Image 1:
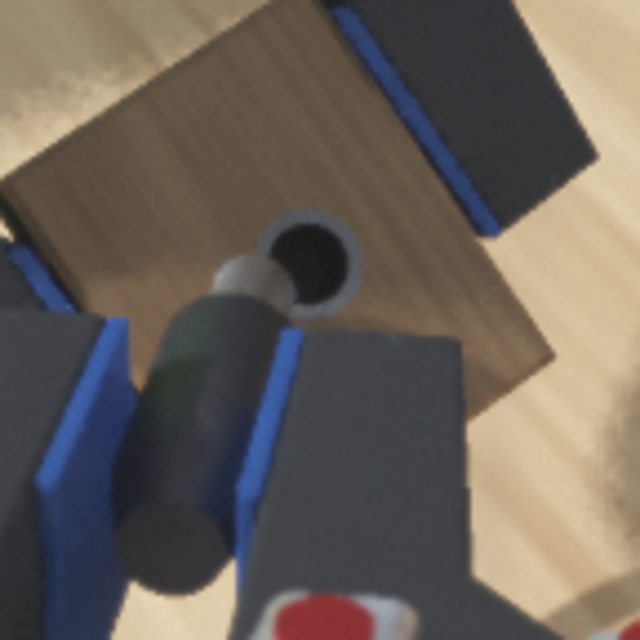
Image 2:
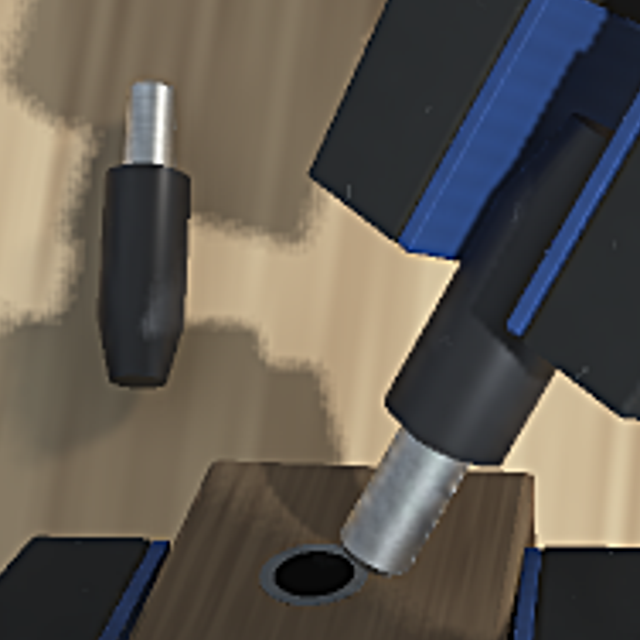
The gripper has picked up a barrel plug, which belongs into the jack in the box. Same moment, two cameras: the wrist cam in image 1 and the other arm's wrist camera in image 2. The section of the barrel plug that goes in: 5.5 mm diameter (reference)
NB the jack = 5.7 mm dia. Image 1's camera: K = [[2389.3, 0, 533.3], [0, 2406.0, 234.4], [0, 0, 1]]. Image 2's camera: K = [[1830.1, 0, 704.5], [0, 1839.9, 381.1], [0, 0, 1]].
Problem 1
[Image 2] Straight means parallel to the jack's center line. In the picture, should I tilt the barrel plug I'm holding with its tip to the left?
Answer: No

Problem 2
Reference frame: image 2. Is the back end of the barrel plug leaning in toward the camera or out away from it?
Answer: away

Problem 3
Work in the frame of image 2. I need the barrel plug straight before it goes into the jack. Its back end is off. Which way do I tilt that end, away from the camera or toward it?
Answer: Toward the camera.

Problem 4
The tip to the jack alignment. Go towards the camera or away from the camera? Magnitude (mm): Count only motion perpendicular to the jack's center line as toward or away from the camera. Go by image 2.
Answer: 1.7 mm away

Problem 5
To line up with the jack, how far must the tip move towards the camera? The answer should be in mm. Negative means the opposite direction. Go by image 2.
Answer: -1.7

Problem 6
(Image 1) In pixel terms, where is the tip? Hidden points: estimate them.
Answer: (255, 287)

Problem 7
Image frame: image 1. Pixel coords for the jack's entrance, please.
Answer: (308, 264)

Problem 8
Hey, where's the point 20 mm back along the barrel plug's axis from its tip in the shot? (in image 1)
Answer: (210, 425)

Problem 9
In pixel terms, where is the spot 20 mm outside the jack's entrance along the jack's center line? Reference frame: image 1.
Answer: (363, 246)

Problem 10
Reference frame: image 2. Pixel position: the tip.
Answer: (369, 560)

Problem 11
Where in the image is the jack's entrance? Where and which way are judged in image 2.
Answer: (314, 574)

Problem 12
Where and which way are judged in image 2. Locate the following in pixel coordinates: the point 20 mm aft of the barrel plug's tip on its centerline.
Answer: (507, 319)

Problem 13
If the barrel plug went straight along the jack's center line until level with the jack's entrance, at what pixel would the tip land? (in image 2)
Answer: (370, 583)

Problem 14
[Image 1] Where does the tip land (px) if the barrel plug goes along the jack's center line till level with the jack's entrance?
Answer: (251, 288)
